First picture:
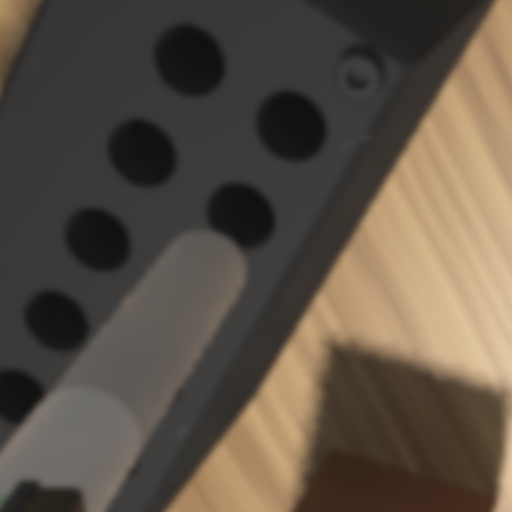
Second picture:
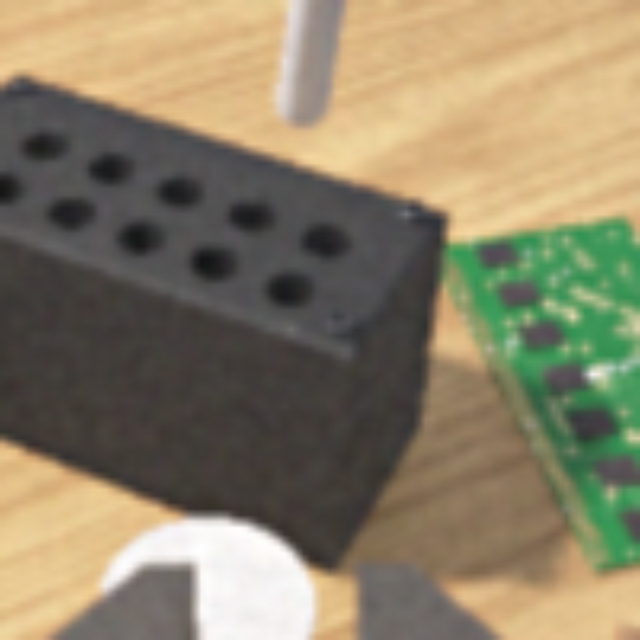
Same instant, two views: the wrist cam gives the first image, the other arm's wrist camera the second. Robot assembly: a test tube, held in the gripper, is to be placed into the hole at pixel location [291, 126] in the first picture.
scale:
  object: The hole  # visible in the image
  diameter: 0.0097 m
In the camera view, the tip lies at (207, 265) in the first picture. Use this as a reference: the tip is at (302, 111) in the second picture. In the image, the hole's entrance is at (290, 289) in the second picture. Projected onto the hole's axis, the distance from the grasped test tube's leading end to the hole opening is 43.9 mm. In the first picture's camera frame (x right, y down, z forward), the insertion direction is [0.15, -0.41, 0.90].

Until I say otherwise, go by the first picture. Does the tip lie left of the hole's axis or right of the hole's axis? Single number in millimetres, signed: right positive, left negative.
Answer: +6.6
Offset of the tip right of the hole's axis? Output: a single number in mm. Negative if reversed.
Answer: +6.6
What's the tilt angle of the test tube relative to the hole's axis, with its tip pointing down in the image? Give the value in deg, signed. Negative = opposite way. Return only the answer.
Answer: +2.2
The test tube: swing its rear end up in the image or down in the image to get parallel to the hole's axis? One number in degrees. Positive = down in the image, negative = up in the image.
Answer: +2.2
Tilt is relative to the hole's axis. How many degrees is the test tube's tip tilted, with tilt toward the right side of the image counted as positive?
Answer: -8.5°
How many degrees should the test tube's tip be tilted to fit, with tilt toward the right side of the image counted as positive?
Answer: 8.5°
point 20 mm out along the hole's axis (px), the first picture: (233, 177)
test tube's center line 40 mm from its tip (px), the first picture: (76, 449)
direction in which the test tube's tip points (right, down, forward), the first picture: [0.00, -0.38, 0.93]
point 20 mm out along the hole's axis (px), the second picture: (295, 202)
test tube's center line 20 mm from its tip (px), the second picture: (316, 15)
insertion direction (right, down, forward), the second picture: [-0.01, 0.74, 0.67]
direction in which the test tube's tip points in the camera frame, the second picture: [-0.07, 0.64, 0.77]
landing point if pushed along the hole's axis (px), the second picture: (290, 315)
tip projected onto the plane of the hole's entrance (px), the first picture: (340, 135)
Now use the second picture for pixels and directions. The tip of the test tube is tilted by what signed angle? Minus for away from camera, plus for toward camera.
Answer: -8.0°
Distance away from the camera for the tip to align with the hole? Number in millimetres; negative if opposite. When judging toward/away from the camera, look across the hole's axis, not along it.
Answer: +6.6
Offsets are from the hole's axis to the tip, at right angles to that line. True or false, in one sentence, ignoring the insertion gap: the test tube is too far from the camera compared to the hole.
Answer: False, it is not too far from the camera.
